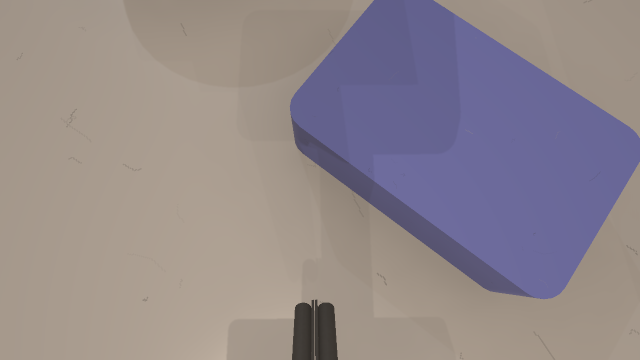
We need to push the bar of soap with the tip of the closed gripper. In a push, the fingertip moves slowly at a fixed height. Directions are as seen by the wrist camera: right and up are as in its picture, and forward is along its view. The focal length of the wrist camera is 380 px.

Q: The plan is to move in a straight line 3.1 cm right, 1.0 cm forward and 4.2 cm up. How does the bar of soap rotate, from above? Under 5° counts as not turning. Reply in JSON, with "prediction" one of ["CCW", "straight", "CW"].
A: {"prediction": "straight"}
